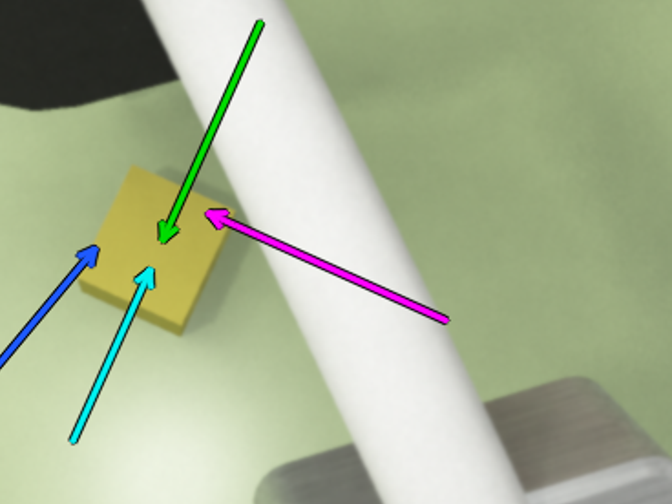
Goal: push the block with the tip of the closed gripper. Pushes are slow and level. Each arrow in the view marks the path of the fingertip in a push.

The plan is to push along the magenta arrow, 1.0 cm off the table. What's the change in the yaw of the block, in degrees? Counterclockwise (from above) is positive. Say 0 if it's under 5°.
27
